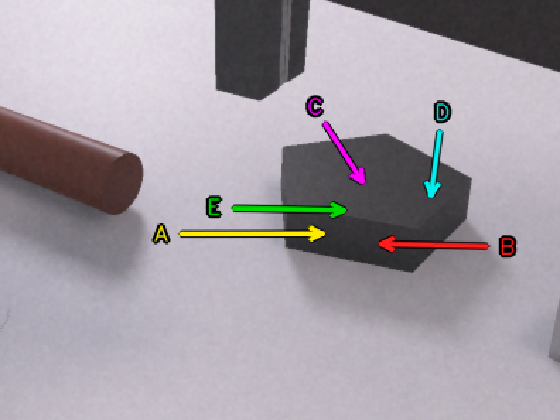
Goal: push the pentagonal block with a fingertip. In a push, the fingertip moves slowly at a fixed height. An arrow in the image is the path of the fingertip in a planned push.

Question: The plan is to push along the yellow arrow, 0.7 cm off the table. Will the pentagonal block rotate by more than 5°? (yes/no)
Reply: yes
